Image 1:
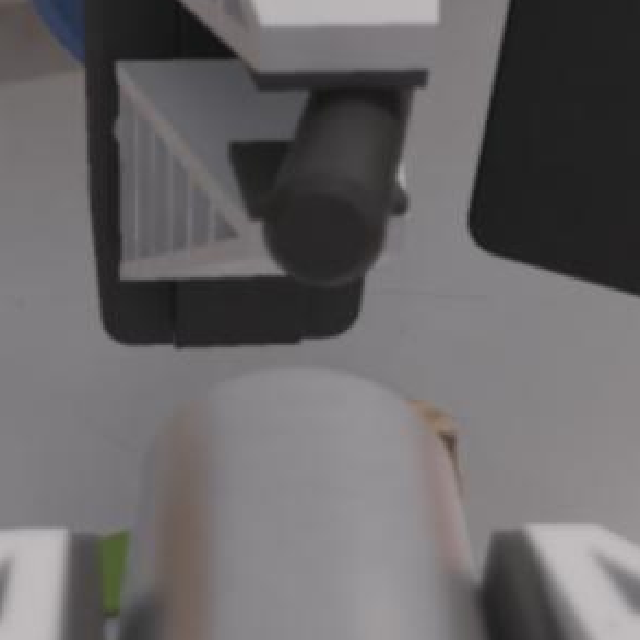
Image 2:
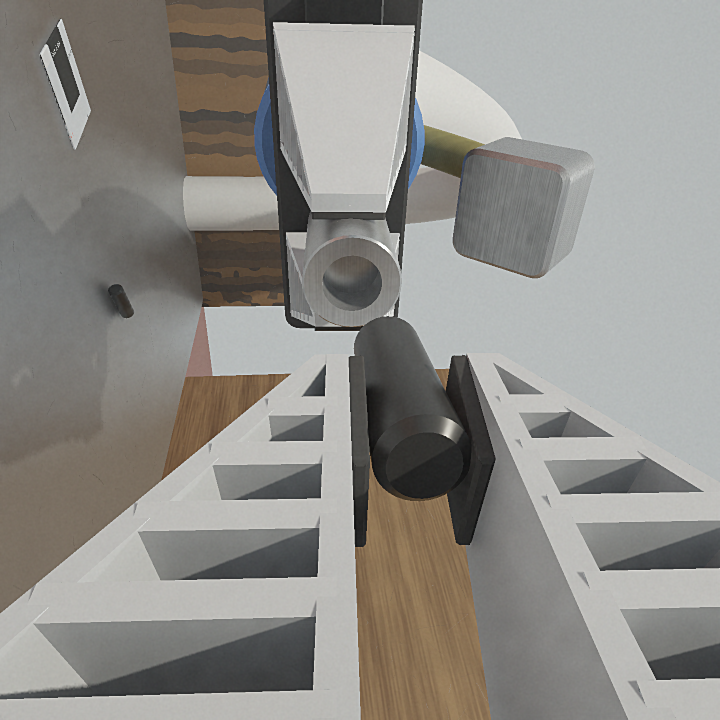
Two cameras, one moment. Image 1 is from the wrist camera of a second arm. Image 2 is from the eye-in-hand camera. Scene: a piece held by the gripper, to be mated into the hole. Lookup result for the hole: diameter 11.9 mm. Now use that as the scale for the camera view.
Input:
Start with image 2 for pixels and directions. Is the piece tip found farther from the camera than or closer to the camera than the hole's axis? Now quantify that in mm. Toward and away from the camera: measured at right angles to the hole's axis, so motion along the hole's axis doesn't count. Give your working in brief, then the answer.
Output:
Image 2: tip at (385, 344), hole at (352, 284)
Image 1: tip at (321, 238), hole at (293, 498)
Let g be the gap along the axis, d the offset away from image 2's camera, and s the offset to the right in image 2
s ≈ 4.3 mm
In image 2 it looks 9.5 mm out along the axis: 0.41 g + 0.91 d - 0.05 s = 9.5
In image 1 it looks 20.4 mm out along the axis: 0.63 g + 0.19 d + 0.75 s = 20.4
Solving: g = 27.8 mm, d = -1.9 mm
Answer: 1.9 mm closer

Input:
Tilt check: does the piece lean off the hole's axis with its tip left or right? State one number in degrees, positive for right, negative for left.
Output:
-2

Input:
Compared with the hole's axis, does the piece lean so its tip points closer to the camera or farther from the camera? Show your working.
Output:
If it were straight, the piece would be seen about 31° from end-on
It's seen about 22° from end-on
Its back end leans 31 - 22 = 9° closer to the camera, so its tip points farther from the camera
Answer: Farther
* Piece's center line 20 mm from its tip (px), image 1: (350, 136)
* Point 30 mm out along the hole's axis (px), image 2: (359, 367)
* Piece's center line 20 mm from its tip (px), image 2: (405, 406)
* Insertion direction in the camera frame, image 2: [-0.05, -0.53, 0.85]
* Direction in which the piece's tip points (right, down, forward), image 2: [-0.07, -0.37, 0.93]
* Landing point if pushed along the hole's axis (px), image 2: (372, 272)
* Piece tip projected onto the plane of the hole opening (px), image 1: (340, 449)
